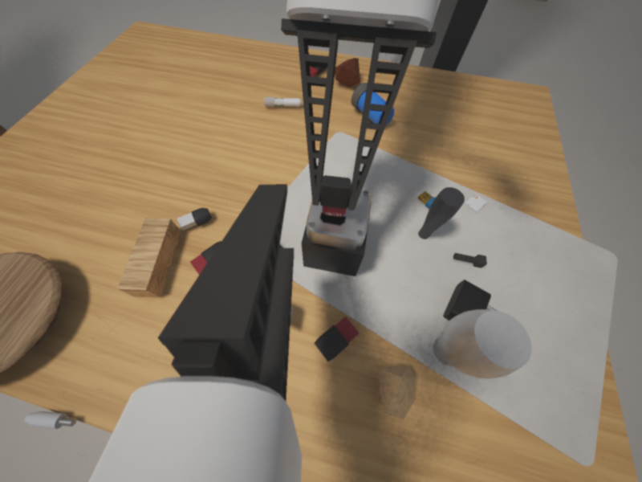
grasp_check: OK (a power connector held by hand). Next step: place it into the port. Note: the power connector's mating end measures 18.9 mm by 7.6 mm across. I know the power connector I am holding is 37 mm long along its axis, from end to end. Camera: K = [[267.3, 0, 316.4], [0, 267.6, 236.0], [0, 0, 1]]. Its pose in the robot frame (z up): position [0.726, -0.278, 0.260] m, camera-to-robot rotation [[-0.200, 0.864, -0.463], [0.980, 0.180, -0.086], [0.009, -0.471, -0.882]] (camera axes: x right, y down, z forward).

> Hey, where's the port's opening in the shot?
[332, 219]
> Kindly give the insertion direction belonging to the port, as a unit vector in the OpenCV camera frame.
[-0.01, 0.47, 0.88]
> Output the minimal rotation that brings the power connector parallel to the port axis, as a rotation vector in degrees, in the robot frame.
[-1, 0, 0]
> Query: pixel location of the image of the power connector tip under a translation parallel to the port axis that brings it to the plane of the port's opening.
[333, 216]
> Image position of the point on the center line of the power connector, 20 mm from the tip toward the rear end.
[334, 196]
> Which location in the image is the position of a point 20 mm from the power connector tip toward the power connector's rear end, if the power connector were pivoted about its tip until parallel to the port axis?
[335, 196]
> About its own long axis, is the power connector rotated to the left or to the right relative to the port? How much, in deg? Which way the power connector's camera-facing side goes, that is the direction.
2.5 degrees right
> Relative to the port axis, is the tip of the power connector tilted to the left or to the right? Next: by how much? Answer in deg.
1.4 degrees right
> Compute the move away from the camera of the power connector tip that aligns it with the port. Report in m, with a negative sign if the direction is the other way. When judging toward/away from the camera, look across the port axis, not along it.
-0.0032
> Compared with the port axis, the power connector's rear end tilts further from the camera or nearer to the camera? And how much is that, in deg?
0.1 degrees further
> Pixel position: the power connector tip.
[333, 211]
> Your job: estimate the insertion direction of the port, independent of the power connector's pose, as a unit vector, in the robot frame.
[0.00, 0.00, -1.00]
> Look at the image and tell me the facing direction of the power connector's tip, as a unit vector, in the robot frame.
[0.00, 0.03, -1.00]
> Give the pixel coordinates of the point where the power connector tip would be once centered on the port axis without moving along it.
[333, 215]
